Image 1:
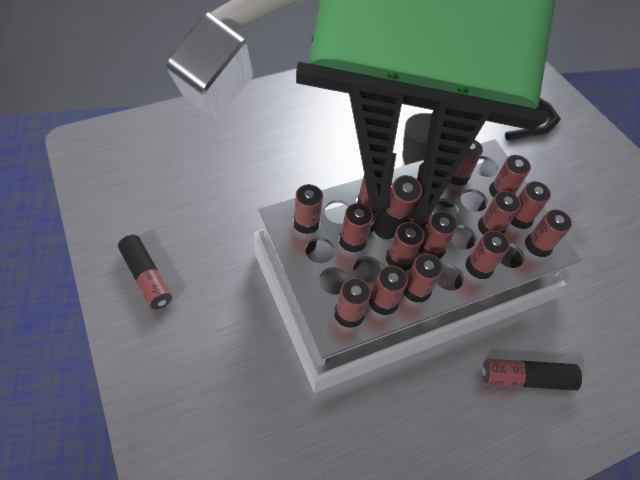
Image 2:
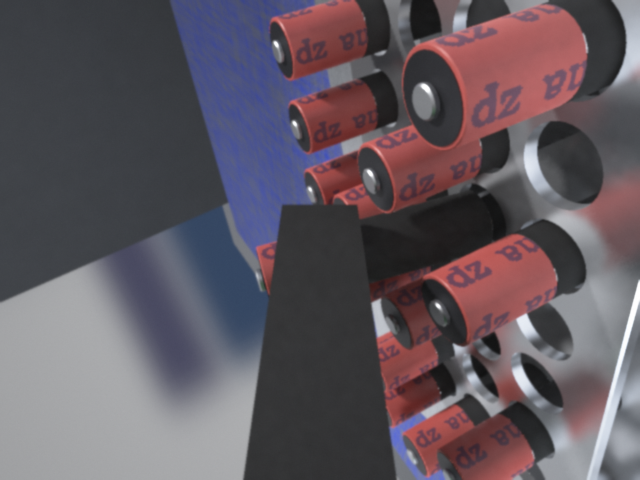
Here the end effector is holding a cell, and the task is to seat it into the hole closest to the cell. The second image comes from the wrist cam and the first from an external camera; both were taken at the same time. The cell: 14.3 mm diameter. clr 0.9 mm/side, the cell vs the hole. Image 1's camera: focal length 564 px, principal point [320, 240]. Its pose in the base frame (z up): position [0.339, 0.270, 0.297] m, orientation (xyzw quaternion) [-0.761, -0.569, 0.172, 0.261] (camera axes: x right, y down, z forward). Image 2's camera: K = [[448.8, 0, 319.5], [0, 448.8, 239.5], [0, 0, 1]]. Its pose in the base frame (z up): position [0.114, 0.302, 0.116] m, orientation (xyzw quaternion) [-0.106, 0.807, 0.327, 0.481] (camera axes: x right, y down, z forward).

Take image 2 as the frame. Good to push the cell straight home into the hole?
No. Tilt the cell's back end 9 deg toward the bottom of the picture and 6 deg to the near side, pivoting on its leading end. Then slide it straight in.
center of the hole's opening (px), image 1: [384, 229]
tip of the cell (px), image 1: [385, 227]
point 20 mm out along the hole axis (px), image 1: [391, 209]
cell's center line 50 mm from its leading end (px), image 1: [407, 188]
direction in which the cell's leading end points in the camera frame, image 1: [-0.10, 0.35, 0.93]
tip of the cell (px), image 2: [476, 220]
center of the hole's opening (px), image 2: [480, 216]
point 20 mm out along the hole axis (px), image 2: [406, 249]
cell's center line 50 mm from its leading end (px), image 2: [263, 279]
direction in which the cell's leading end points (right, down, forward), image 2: [0.96, -0.26, 0.13]
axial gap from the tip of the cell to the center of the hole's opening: 1 mm
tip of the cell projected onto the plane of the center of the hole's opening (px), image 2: [481, 218]
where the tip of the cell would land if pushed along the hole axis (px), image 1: [385, 228]
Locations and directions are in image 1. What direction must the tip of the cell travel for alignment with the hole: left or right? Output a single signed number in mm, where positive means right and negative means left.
0
